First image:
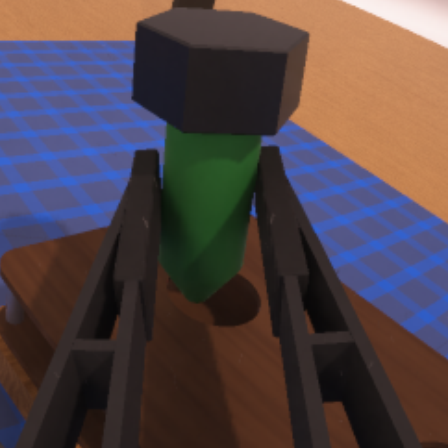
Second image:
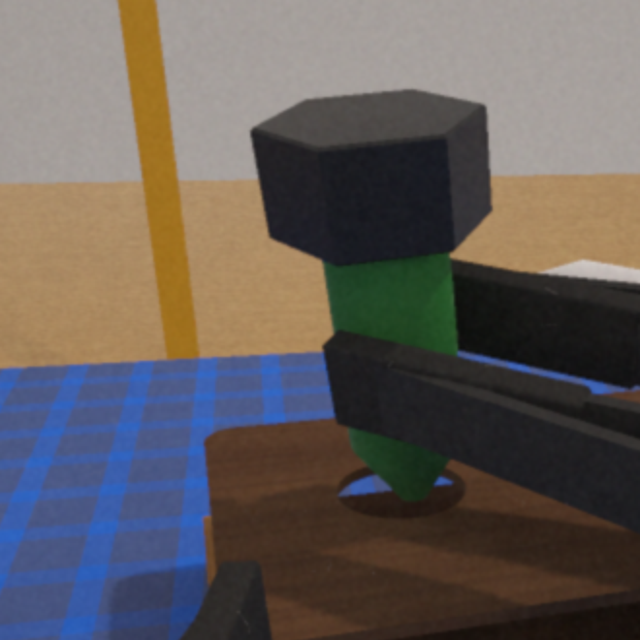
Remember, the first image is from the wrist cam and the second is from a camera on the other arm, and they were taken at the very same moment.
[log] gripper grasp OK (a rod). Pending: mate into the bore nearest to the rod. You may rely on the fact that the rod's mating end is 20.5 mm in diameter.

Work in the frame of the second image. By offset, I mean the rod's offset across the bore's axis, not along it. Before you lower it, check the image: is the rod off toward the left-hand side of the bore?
No
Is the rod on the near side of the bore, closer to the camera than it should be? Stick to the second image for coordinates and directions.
Yes
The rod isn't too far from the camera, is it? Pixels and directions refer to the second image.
No, it isn't.
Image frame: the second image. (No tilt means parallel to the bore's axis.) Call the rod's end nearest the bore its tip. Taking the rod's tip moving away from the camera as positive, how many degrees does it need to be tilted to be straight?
-7°
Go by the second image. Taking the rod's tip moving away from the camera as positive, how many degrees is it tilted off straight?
7°
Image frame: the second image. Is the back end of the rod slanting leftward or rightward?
It slants leftward.
